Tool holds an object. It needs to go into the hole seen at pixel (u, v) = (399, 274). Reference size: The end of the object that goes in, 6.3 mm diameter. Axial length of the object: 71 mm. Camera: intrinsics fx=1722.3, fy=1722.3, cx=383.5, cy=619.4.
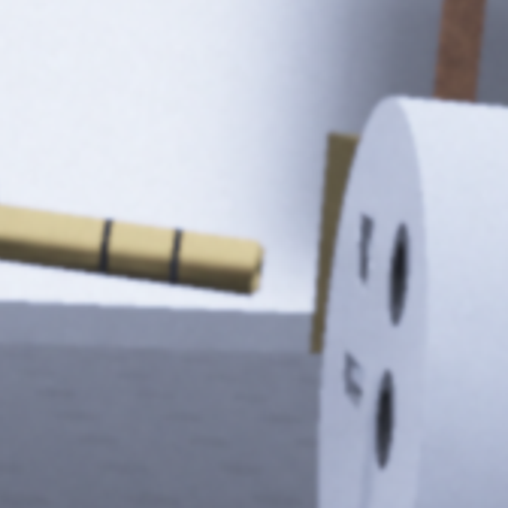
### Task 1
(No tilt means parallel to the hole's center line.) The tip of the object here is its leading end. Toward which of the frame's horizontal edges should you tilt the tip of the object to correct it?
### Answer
Toward the top edge
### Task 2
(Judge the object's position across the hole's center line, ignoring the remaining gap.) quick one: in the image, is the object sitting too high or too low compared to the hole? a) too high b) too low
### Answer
b
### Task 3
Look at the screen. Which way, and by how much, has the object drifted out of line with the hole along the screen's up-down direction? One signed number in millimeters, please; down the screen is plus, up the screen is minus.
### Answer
+1 mm
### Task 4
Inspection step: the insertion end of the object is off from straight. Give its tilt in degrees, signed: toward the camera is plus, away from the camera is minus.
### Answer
6°
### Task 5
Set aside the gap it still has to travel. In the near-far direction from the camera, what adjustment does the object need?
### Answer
Move it nearer the camera.
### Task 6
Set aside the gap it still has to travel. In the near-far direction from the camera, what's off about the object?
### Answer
It's too far from the camera.
